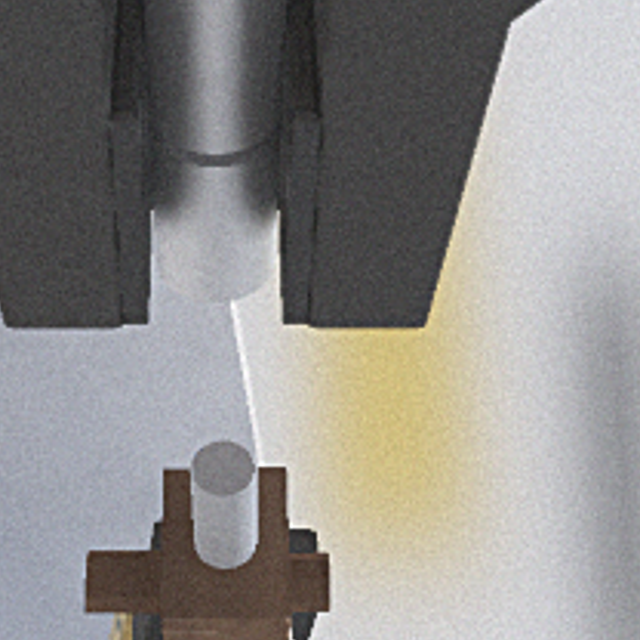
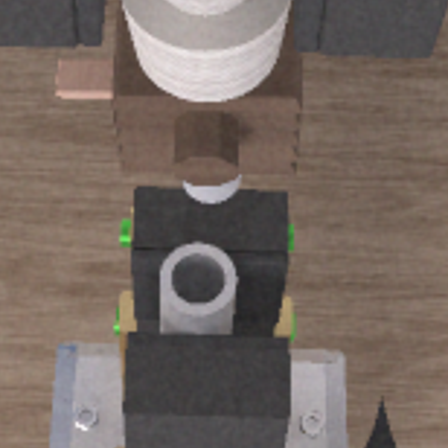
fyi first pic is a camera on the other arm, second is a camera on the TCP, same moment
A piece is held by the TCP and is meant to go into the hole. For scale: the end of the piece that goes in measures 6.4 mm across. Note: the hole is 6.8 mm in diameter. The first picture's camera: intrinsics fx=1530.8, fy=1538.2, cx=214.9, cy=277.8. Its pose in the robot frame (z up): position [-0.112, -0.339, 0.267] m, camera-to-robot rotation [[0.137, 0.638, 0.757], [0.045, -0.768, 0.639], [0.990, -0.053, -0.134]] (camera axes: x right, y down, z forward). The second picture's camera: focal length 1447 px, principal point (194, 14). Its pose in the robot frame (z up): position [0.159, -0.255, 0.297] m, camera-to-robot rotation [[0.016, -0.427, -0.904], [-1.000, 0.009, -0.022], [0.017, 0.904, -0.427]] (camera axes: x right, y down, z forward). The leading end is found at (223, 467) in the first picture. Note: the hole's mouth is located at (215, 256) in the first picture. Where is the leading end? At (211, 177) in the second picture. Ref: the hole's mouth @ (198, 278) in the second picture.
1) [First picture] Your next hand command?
Move the piece 0.8 mm left and 1.0 mm farther from the camera. Then guide it straight in.

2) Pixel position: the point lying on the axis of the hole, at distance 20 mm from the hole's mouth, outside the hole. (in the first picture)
(215, 400)

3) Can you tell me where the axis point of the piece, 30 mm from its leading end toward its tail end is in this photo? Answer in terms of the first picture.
(227, 608)

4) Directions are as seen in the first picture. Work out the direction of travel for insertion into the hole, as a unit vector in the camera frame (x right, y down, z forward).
[0.00, -0.64, -0.77]

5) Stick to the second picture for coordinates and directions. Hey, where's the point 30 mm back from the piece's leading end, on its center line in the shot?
(207, 32)

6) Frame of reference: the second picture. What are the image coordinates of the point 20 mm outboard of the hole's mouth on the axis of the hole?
(200, 209)

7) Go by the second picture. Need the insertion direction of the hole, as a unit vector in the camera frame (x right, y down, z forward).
[-0.01, 0.55, 0.84]

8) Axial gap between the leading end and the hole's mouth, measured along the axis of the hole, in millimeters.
29.6 mm

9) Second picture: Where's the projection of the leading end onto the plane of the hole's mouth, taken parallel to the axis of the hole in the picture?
(205, 284)

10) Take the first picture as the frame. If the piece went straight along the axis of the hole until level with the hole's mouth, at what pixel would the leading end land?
(224, 266)

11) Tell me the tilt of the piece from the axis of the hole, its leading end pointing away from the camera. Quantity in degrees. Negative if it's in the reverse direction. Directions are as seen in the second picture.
1

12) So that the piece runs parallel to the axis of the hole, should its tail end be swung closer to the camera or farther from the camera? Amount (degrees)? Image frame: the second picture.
farther, 1 degree

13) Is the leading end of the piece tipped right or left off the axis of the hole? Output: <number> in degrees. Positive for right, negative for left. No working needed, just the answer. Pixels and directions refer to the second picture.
2
